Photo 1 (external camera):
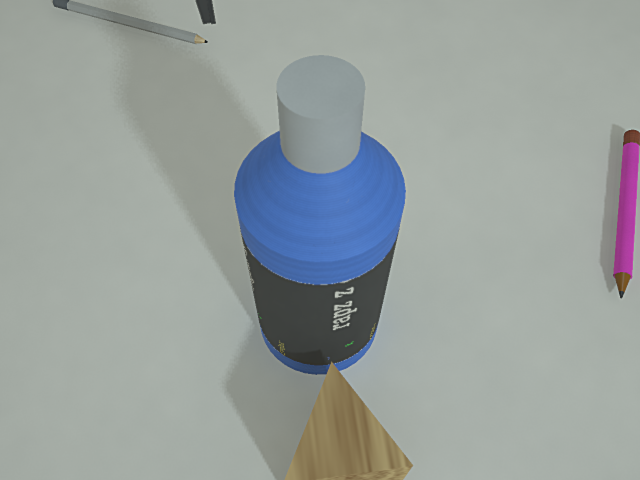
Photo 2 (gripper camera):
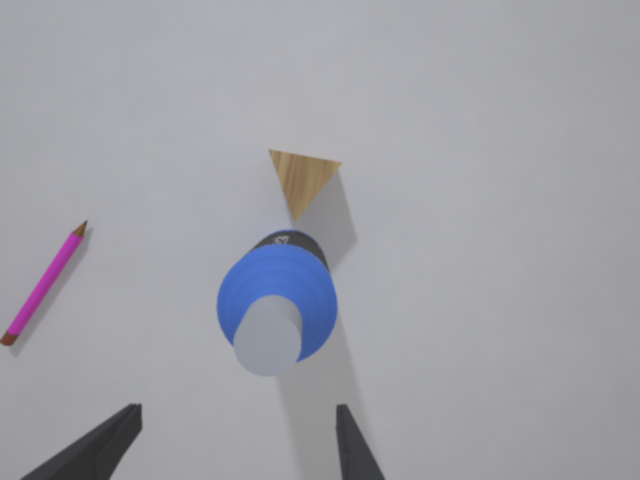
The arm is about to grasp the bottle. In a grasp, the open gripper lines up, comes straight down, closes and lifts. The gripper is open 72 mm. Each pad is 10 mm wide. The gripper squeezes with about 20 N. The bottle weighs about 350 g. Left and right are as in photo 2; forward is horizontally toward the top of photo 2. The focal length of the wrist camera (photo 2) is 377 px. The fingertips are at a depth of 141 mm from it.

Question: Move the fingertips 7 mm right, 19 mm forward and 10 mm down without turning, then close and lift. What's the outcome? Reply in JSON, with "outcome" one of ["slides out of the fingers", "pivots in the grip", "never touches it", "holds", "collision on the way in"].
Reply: {"outcome": "never touches it"}

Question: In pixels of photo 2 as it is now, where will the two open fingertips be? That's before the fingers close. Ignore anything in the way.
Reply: [168, 355] and [351, 356]

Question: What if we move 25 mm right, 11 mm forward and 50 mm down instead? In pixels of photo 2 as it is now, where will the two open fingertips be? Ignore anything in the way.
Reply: [235, 337] and [377, 339]

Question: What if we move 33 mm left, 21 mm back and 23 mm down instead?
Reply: [89, 433] and [256, 433]

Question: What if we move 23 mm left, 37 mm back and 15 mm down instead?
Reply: [107, 479] and [278, 478]

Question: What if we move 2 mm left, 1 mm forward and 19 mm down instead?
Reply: [156, 388] and [327, 388]
